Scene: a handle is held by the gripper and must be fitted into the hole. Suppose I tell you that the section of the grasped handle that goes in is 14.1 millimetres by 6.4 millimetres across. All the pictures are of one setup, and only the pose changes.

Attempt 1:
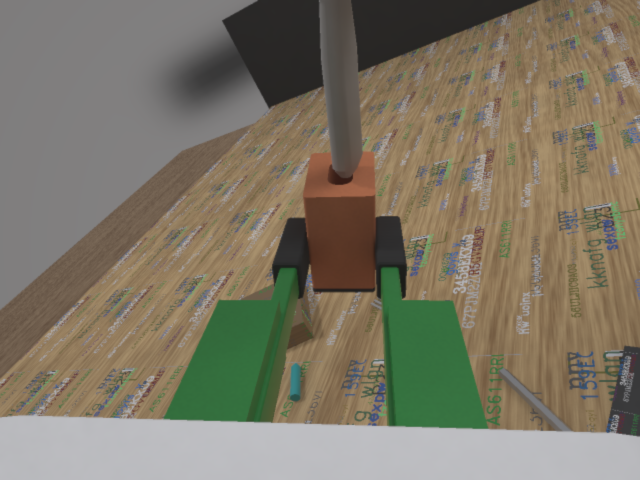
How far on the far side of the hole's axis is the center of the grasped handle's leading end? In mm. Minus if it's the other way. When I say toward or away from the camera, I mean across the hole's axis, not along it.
+0.1
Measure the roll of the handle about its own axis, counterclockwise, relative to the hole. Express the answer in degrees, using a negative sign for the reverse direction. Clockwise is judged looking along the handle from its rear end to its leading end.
-22
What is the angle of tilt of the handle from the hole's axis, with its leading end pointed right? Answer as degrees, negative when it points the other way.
+2
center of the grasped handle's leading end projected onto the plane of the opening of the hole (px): (348, 172)

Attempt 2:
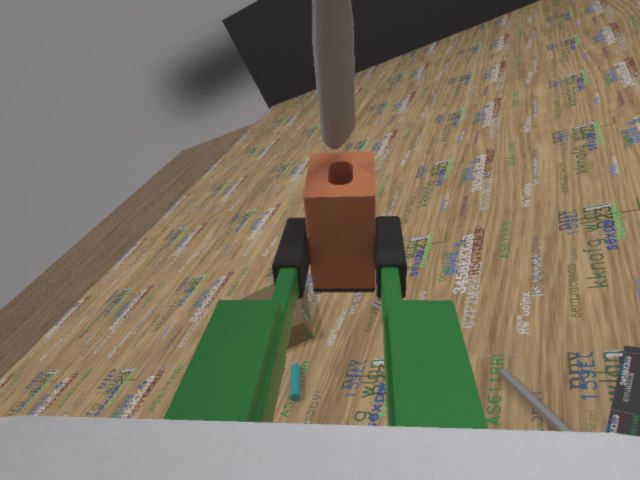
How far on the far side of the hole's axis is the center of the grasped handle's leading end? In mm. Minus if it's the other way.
+10.2
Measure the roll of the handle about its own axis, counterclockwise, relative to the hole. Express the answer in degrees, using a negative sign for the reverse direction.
-33
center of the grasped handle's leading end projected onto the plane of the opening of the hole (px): (340, 158)

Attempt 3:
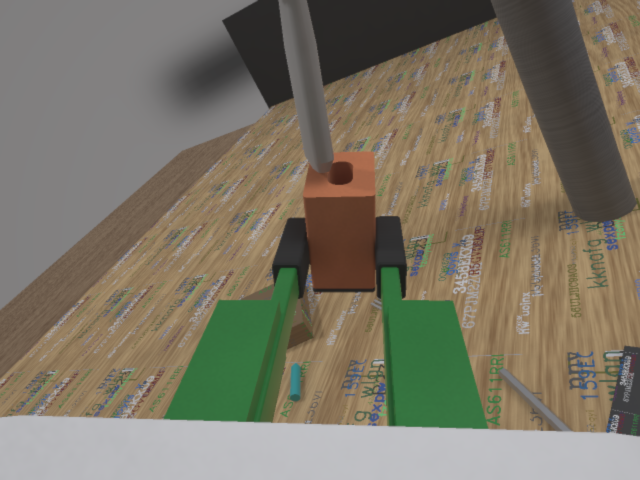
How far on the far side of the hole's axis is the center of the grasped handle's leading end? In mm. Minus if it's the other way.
-0.1
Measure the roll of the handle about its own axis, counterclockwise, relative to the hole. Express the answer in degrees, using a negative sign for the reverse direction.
+27
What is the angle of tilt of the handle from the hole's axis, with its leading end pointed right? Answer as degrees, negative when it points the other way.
+5
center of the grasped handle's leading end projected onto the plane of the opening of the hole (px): (321, 174)

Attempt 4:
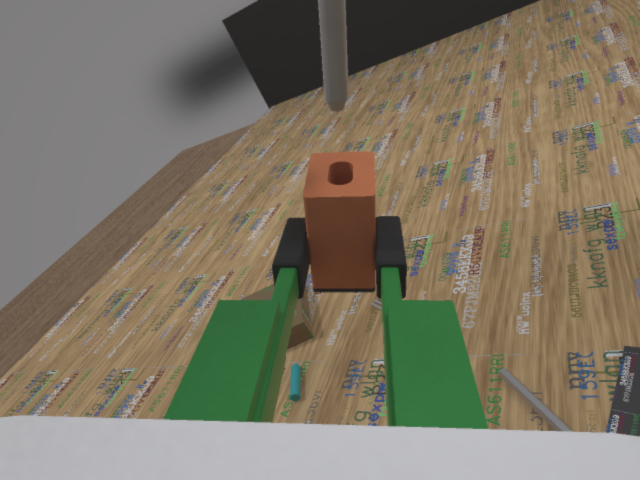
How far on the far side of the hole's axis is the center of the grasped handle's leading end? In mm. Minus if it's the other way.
0.0
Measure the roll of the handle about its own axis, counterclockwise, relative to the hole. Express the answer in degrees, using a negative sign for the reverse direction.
0
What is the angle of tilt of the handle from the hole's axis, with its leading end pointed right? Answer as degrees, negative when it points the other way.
0
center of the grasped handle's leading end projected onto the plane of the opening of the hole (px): (340, 172)

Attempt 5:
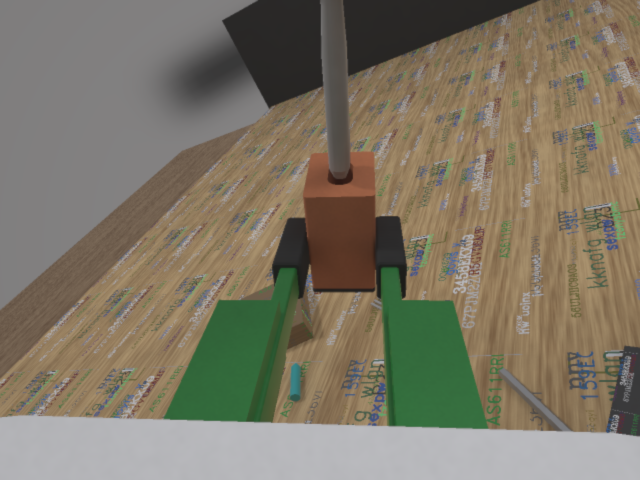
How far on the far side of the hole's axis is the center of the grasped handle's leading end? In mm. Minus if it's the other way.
-0.2
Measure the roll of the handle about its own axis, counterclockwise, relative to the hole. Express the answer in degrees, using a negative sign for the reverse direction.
0
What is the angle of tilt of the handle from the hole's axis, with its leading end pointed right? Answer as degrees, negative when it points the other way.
0
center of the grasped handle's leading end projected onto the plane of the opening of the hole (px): (340, 173)

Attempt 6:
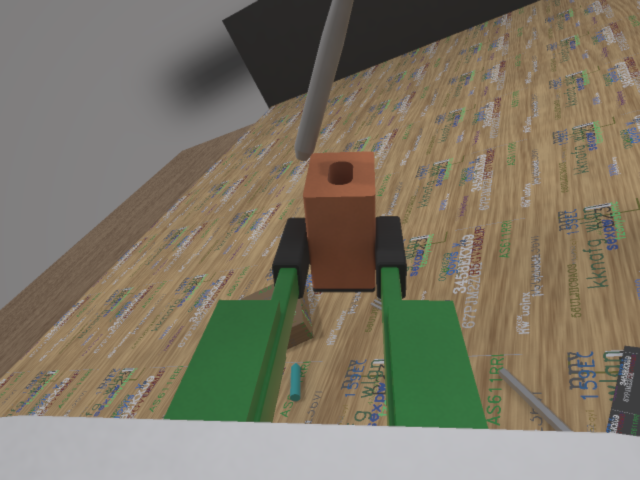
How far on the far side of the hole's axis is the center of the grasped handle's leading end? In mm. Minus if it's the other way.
+6.7
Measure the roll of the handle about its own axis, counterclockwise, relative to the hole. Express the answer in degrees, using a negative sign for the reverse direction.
0
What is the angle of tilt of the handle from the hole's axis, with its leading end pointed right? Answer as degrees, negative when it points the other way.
-19
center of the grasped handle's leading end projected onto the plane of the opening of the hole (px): (303, 165)
